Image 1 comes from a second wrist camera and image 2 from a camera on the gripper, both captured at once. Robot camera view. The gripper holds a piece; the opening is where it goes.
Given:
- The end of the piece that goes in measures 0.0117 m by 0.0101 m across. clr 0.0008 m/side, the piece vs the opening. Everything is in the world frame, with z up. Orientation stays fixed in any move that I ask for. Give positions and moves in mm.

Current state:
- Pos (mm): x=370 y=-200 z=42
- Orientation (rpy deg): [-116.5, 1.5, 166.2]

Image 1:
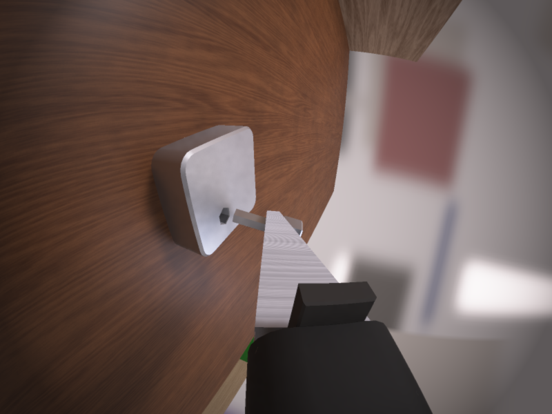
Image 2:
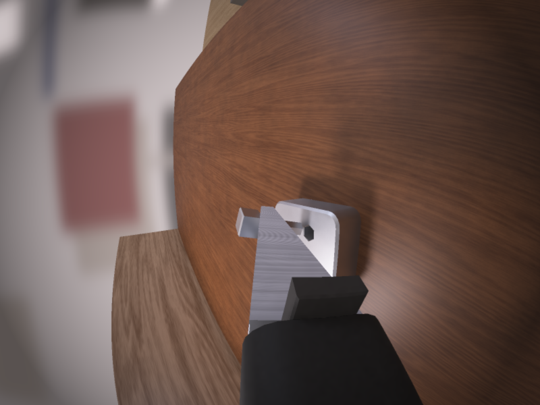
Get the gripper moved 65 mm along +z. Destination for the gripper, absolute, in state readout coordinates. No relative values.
x=370 y=-200 z=107
